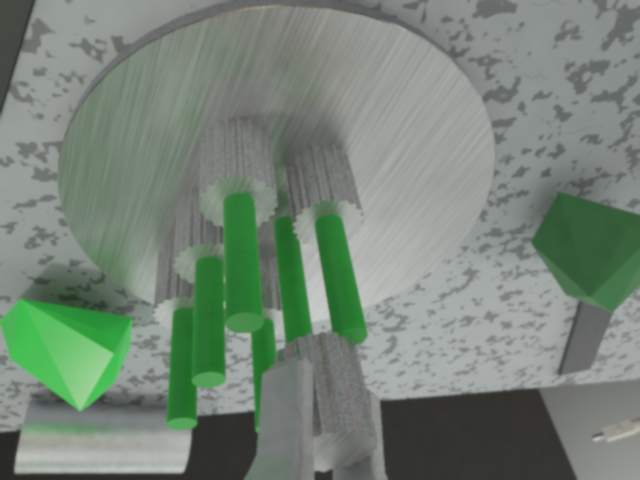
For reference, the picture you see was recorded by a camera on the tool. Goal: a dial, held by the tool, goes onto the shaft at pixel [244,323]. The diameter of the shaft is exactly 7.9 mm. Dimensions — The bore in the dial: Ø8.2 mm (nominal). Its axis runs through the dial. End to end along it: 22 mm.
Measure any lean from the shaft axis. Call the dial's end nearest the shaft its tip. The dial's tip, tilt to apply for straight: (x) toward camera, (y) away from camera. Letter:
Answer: x
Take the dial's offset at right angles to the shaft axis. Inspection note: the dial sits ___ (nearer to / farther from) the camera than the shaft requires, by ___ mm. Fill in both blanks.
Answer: Farther from, 16 mm
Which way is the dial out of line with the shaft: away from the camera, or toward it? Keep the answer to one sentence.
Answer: It is out of line away from the camera.
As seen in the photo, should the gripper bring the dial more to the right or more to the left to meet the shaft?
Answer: It should bring it more to the left.
